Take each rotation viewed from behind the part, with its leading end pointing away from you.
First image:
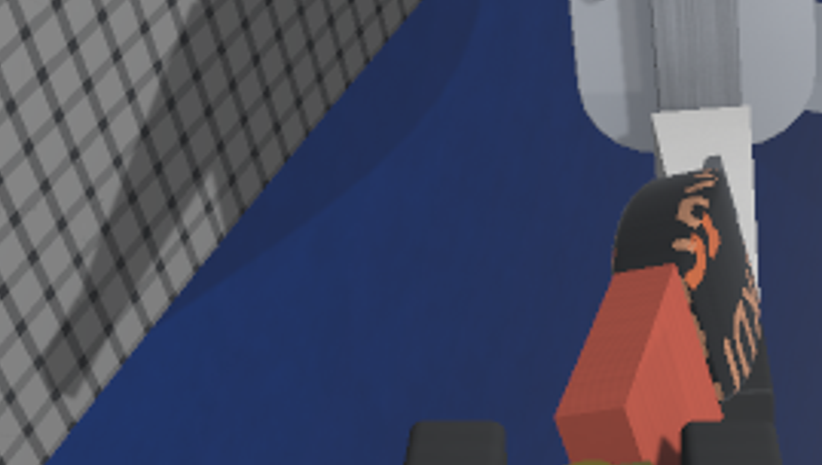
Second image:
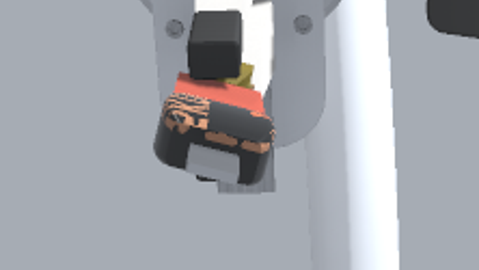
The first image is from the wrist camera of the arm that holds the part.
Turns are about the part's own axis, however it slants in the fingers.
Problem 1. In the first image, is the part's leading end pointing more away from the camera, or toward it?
Away

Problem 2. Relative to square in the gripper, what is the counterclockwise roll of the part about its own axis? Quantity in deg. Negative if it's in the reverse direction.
+17
